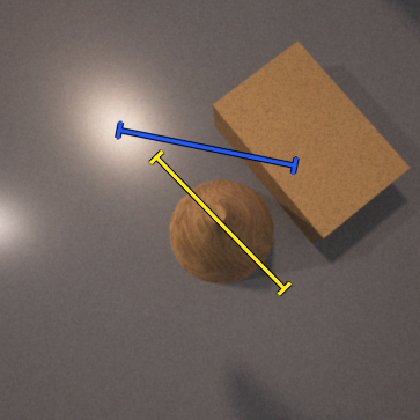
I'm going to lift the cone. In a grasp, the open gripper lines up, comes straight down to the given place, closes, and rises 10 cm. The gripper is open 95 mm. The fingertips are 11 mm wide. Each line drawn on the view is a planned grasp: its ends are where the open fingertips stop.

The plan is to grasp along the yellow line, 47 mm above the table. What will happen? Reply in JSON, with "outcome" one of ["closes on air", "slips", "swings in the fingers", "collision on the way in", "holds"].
{"outcome": "holds"}
